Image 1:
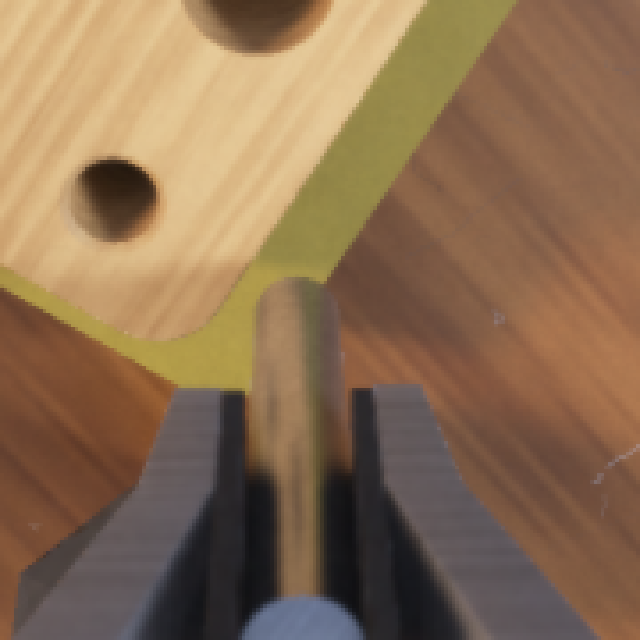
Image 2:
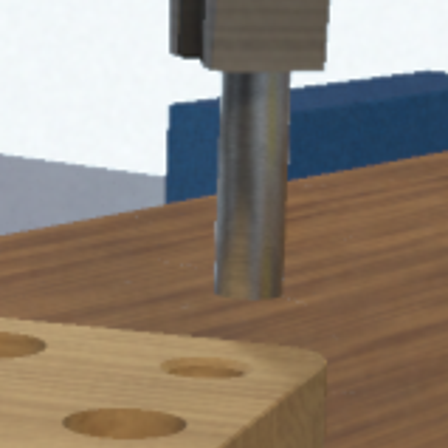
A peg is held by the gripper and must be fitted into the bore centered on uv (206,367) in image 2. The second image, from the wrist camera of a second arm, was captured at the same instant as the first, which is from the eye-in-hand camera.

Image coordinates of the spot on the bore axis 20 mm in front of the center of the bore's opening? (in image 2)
(211, 213)
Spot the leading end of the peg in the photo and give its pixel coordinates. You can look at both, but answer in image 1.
(296, 315)
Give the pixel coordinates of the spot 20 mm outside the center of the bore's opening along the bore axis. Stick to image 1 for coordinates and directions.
(91, 283)
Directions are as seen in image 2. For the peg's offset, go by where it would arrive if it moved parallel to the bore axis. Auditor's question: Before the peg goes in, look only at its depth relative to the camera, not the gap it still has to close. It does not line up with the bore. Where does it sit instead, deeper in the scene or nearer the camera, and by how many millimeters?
Deeper in the scene, 23.3 mm
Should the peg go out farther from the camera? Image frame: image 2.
No
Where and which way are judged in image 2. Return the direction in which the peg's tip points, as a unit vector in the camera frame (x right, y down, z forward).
[-0.03, 1.00, 0.07]
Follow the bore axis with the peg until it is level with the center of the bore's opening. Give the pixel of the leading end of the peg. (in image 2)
(247, 331)
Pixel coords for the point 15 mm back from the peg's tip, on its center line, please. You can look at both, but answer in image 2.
(252, 185)
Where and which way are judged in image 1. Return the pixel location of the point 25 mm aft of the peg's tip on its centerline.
(298, 437)
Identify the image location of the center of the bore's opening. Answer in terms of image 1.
(113, 204)
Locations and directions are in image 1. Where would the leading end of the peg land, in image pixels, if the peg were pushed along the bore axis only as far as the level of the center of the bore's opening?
(296, 294)
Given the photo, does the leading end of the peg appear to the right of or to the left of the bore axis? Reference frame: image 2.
right
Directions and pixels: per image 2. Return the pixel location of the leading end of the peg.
(248, 293)
